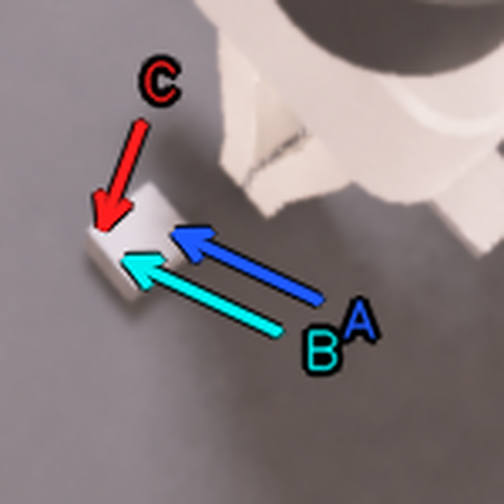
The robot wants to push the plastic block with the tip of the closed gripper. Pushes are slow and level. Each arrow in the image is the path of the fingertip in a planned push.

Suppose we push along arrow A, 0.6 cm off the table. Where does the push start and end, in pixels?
From [317, 299] to [178, 233]

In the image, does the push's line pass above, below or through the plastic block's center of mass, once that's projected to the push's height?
Above it

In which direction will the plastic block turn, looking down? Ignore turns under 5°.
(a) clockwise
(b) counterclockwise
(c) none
b
